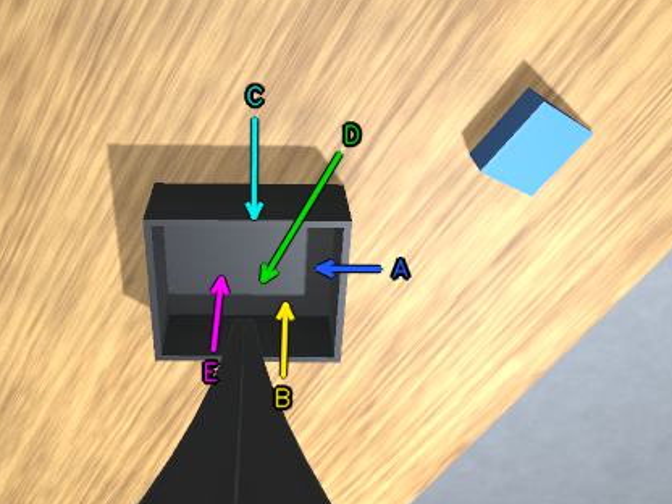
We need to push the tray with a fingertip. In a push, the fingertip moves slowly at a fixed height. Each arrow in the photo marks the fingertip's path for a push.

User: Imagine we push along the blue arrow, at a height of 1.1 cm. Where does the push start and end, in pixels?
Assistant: From (379, 269) to (318, 268)

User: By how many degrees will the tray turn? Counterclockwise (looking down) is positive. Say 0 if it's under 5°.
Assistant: 0
